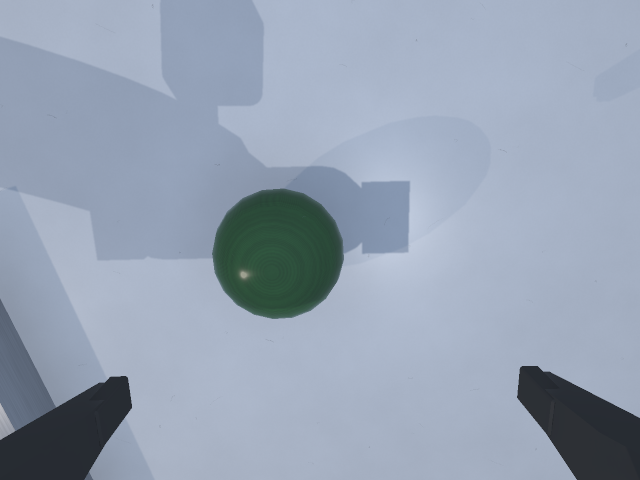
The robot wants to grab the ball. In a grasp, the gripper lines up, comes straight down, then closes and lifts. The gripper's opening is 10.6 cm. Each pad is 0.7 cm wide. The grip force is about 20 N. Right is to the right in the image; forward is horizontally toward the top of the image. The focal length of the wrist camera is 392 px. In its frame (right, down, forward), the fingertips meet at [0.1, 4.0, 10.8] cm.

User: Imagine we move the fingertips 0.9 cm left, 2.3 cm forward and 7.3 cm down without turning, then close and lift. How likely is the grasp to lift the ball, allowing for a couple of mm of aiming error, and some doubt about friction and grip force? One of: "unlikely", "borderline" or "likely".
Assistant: likely
